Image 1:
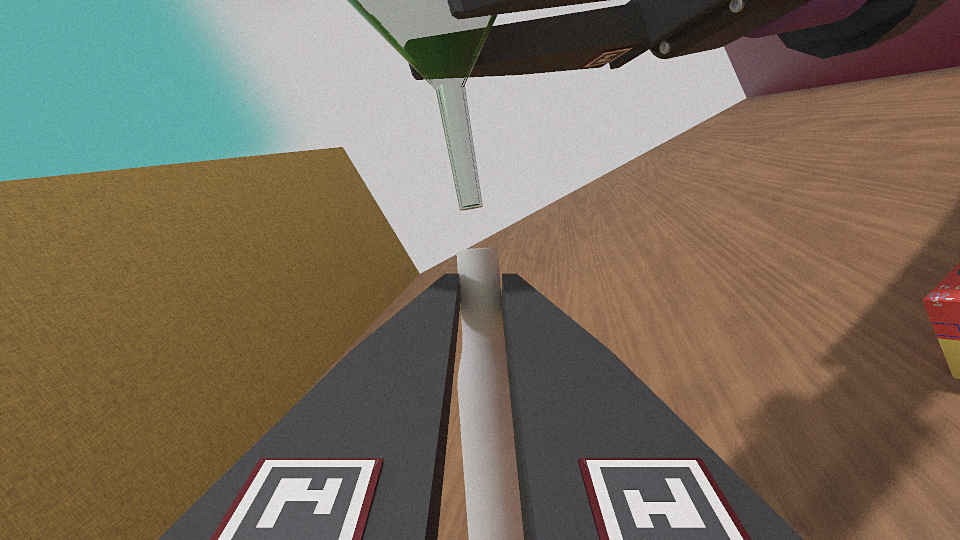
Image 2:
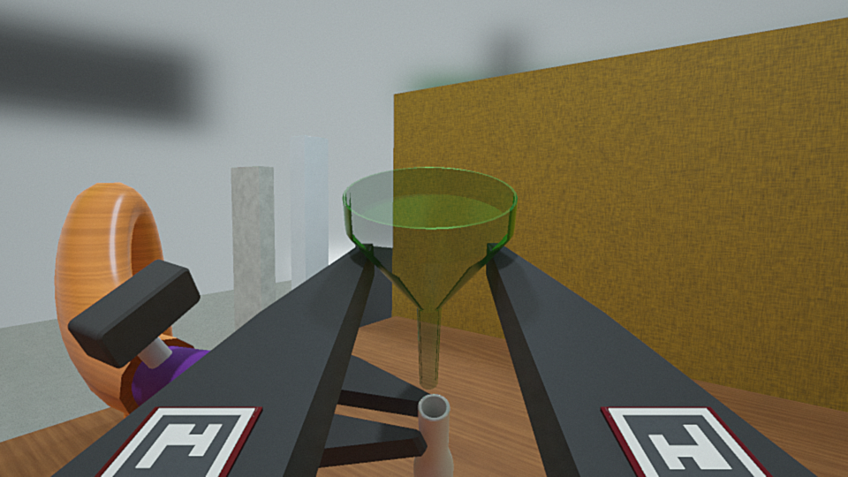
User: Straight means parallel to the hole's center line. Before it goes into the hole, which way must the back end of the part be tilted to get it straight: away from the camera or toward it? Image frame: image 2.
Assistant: The back end must be tilted 6° toward the camera.
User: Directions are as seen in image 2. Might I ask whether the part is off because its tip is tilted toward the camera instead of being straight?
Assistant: Yes
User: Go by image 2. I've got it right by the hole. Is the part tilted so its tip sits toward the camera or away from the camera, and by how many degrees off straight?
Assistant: Tip toward the camera, 6°
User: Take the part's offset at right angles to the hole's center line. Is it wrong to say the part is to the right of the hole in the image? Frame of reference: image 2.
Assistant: Yes
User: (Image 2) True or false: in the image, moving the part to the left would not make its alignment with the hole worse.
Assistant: False
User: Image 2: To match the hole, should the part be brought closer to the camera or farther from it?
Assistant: Closer
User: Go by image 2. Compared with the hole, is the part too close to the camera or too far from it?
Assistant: Too far
